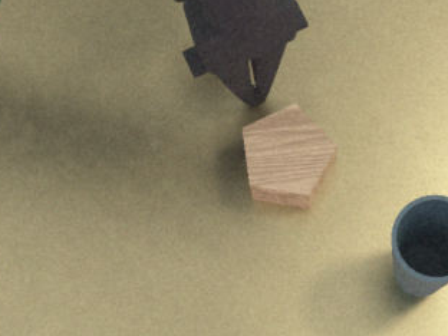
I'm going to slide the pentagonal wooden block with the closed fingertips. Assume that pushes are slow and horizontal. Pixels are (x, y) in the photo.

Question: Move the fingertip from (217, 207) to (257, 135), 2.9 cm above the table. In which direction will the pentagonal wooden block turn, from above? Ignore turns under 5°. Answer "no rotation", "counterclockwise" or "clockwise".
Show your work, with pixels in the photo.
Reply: In the photo, it goes mostly up.
The center of mass is at (287, 159).
The push's line passes left of the center of mass.
Pushing up, left of the center of mass, turns it clockwise.
Answer: clockwise
